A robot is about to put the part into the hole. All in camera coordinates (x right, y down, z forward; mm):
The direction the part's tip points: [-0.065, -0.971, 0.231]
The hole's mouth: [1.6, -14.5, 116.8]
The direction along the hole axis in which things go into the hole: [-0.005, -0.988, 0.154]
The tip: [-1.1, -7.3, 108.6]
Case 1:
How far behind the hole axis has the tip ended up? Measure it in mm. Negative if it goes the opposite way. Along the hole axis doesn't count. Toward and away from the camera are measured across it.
-7.0
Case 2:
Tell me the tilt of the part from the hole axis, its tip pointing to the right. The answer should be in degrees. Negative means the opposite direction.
-3
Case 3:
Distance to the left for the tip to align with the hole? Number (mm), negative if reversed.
-2.7
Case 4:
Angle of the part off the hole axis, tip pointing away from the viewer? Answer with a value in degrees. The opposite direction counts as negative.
5
